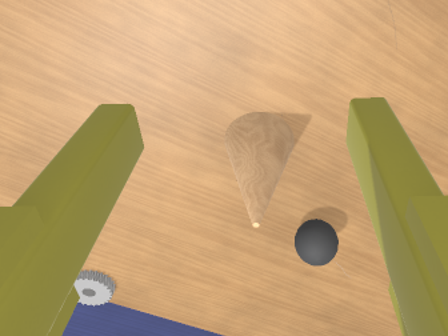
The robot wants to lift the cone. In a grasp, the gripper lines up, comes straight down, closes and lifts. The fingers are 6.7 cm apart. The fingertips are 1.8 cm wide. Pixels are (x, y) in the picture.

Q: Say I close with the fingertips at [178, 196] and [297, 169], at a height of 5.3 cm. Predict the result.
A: A finger catches its edge, and pushes it aside.
